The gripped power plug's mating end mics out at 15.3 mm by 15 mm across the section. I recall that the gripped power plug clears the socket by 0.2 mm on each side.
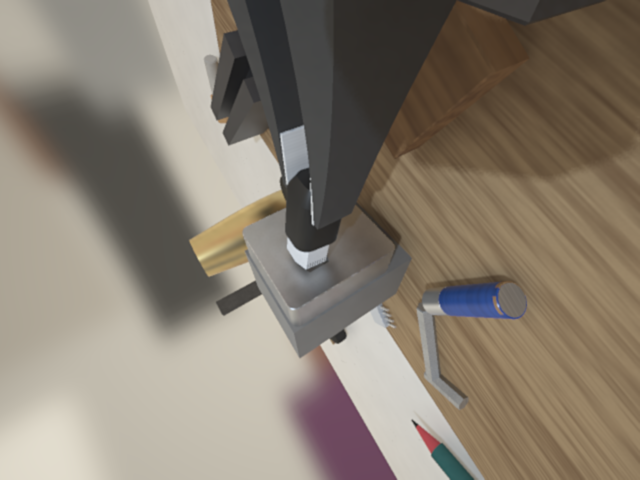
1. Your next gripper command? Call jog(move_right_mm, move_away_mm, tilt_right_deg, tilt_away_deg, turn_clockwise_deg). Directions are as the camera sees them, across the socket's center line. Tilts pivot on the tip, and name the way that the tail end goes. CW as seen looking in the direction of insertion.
jog(1.5, 0.8, -7, -3, -2)
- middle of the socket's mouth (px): [311, 255]
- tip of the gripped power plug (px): [308, 254]
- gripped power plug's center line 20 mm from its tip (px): [312, 227]
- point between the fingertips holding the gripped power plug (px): [316, 200]
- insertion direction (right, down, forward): [0.00, 0.60, 0.80]
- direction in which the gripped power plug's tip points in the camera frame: [-0.12, 0.65, 0.75]
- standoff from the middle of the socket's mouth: 0.0030 m
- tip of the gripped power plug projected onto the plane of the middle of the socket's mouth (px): [308, 257]
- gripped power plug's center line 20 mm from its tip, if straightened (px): [306, 229]
